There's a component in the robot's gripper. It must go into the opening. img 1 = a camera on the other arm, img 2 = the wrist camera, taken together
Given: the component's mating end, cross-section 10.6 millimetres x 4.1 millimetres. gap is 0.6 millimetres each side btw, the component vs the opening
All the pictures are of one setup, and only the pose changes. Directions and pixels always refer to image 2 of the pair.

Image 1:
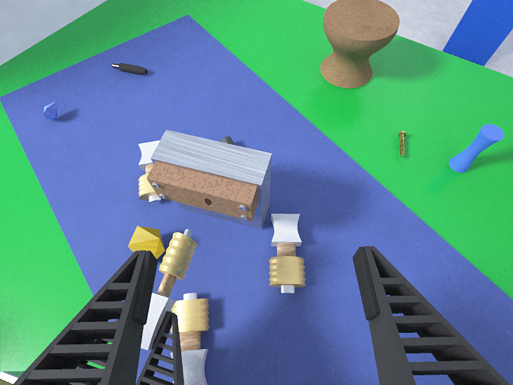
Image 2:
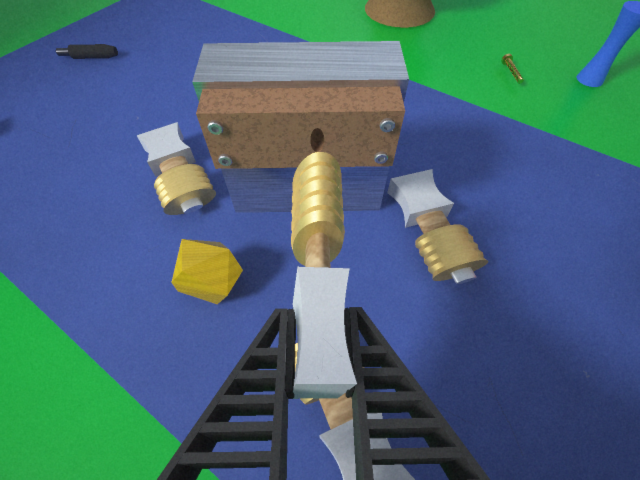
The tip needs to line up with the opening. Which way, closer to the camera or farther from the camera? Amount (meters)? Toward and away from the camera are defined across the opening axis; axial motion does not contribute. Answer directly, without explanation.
0.0117 m farther
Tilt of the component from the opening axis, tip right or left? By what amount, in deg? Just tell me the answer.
0 degrees
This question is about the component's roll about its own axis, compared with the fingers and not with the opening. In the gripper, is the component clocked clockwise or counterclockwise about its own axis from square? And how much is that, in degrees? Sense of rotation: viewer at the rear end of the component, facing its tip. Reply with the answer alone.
7 degrees clockwise
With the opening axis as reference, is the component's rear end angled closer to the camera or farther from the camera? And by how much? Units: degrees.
3 degrees farther
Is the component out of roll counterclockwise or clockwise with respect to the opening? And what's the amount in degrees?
7 degrees clockwise
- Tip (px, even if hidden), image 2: [316, 171]
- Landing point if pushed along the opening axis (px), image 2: [315, 114]

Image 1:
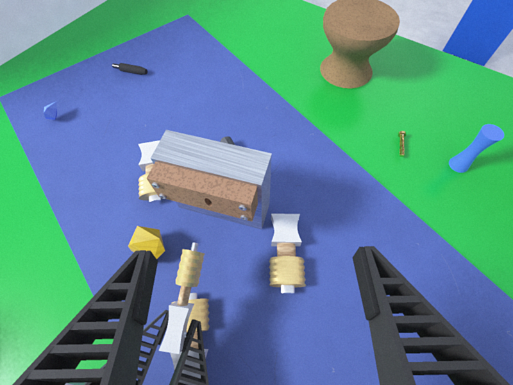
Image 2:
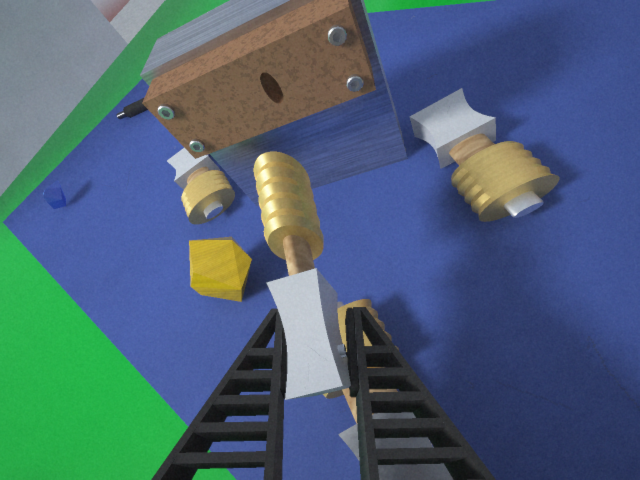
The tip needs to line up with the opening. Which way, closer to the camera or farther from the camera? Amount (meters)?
0.0073 m closer
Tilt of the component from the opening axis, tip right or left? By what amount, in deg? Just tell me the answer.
12 degrees left
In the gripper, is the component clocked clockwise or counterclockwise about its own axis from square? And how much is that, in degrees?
14 degrees counterclockwise
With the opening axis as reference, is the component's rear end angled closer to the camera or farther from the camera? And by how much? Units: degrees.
8 degrees farther
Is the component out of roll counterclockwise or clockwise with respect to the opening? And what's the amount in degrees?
8 degrees clockwise
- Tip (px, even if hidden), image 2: [280, 166]
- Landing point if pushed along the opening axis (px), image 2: [283, 109]

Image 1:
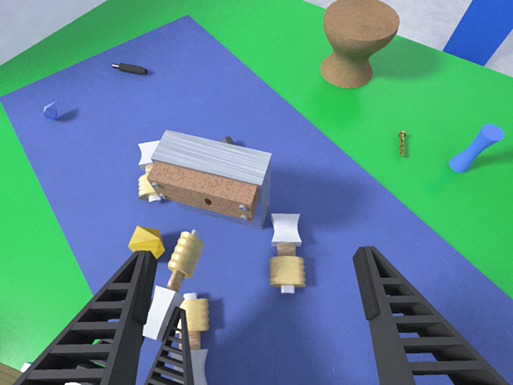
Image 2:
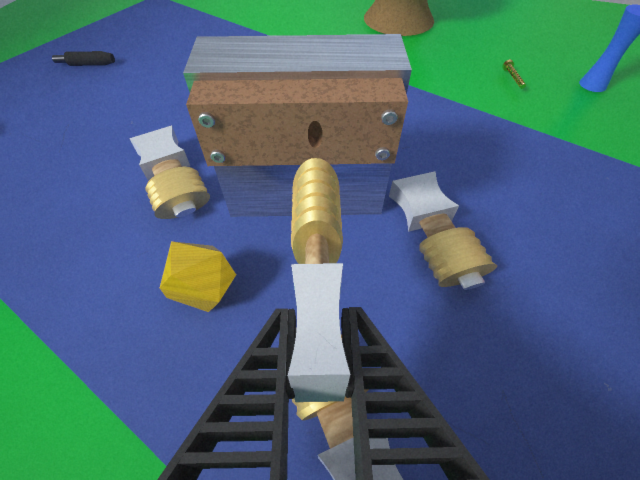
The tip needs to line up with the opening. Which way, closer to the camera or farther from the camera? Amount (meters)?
0.0000 m
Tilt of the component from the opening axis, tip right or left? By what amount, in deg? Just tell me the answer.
0 degrees
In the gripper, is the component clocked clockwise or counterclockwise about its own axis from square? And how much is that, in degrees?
0 degrees
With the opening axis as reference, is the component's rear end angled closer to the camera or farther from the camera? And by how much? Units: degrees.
0 degrees
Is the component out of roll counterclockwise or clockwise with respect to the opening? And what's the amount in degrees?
0 degrees
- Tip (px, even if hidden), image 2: [315, 180]
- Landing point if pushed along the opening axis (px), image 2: [315, 134]

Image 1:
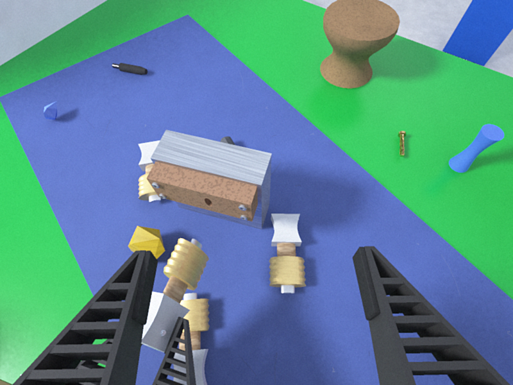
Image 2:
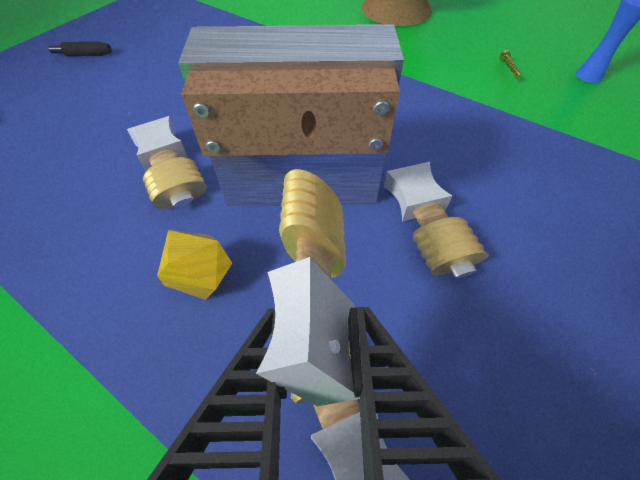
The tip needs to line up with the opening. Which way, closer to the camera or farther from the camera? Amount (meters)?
0.0049 m closer
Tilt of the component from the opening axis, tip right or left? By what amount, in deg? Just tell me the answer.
1 degree right
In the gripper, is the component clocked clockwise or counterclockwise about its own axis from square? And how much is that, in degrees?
29 degrees counterclockwise
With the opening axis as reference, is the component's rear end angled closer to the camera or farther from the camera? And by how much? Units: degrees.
7 degrees closer
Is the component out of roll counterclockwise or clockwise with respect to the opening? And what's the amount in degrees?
29 degrees counterclockwise
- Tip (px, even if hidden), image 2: [314, 190]
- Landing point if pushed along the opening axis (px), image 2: [314, 135]

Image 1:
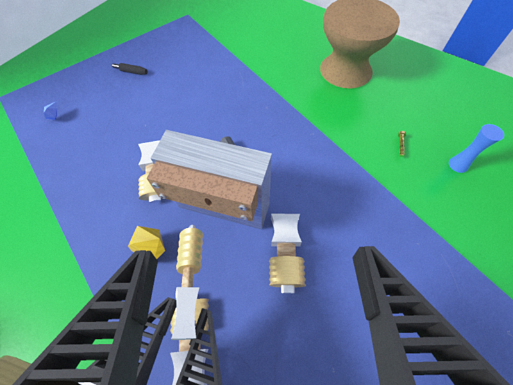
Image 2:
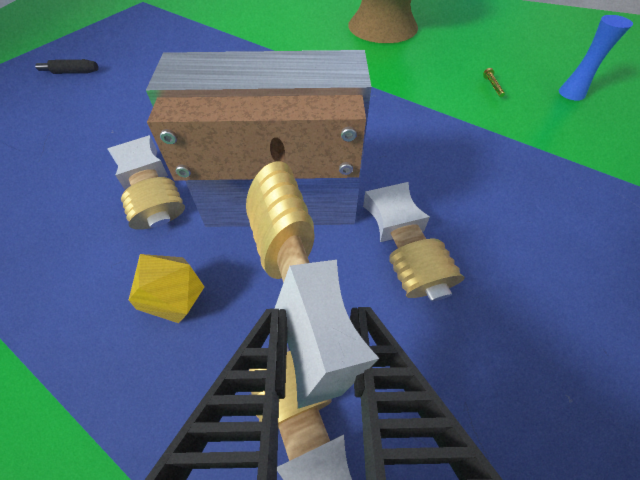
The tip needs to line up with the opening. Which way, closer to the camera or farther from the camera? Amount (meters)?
0.0043 m farther
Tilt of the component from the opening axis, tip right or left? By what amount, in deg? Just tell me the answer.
17 degrees left
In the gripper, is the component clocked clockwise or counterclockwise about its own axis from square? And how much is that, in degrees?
16 degrees clockwise
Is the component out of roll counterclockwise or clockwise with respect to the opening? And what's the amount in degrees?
16 degrees clockwise
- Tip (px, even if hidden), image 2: [265, 185]
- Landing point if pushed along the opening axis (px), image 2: [270, 140]

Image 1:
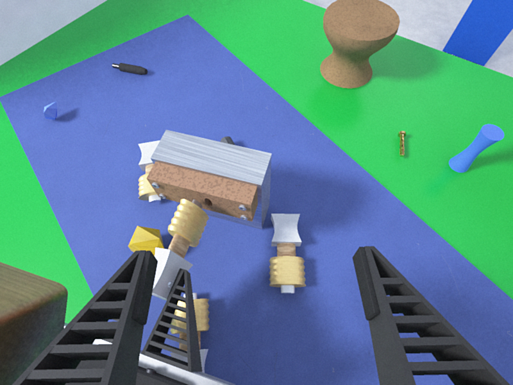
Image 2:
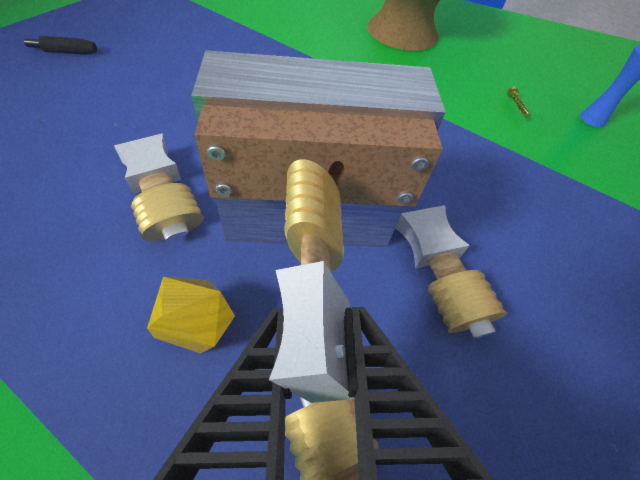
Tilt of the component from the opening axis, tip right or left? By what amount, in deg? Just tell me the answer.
0 degrees
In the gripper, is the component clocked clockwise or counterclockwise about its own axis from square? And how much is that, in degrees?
18 degrees counterclockwise
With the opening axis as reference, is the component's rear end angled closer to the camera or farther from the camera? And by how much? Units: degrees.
1 degree closer
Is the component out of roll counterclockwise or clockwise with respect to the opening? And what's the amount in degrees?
23 degrees counterclockwise
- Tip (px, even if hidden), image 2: [314, 179]
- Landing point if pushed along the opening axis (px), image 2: [314, 174]
